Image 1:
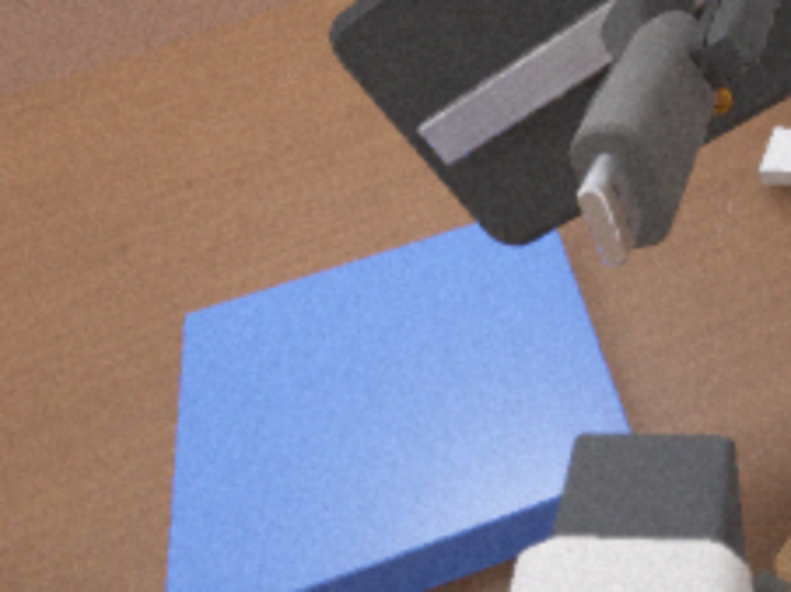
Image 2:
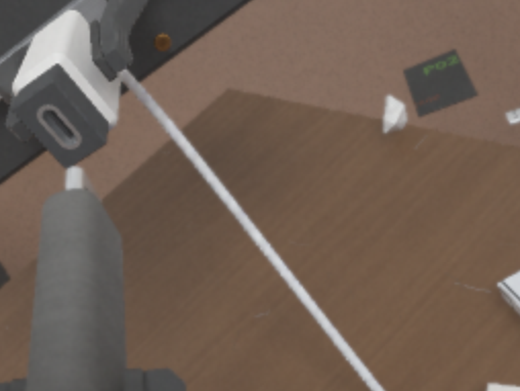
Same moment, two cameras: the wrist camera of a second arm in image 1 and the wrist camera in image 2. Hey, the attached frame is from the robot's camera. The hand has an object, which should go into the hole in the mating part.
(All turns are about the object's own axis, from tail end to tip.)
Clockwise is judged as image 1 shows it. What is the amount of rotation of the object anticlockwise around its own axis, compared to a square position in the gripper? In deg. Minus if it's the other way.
-17.0
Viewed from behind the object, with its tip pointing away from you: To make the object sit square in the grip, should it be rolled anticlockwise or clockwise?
Clockwise
